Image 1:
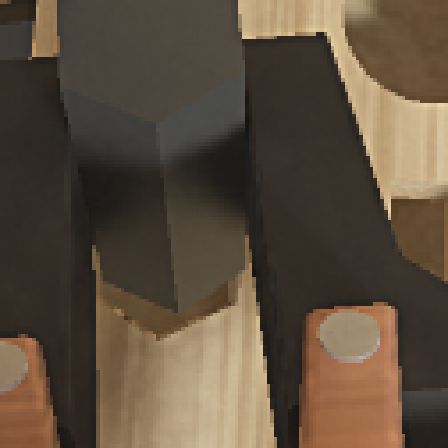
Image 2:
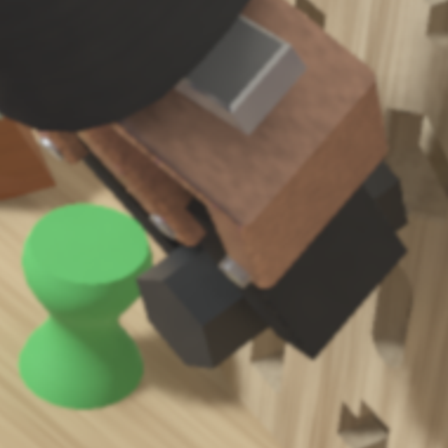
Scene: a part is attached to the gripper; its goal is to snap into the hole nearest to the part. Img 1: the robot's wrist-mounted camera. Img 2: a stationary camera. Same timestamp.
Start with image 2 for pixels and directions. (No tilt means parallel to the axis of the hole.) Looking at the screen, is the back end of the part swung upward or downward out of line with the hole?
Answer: downward

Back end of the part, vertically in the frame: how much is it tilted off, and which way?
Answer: 14°, down

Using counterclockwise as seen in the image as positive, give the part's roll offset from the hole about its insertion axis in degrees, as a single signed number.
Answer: 8

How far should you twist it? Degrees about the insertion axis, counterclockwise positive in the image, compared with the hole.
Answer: -8

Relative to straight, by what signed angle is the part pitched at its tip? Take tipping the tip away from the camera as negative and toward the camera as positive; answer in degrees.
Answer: +4°
